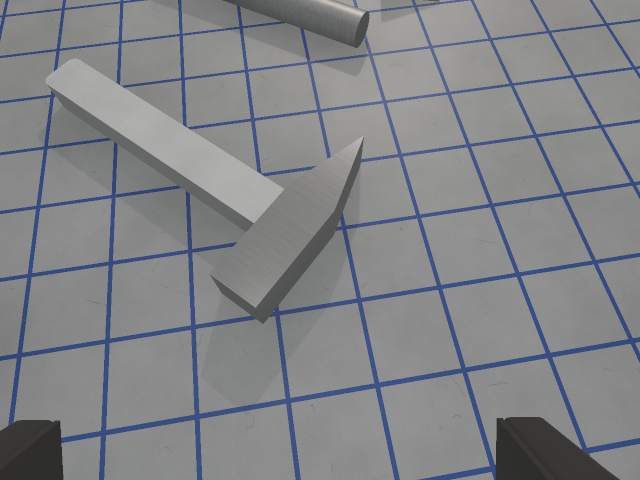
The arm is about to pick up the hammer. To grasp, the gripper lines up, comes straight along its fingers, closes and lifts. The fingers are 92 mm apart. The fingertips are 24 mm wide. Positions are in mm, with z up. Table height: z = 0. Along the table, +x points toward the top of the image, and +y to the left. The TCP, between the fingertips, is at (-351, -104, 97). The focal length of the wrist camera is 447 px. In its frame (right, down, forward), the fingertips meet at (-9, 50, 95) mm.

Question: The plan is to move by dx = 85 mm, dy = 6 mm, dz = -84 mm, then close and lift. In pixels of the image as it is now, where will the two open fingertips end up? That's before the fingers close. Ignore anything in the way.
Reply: (191, 260) and (388, 258)

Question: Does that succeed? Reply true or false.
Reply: true
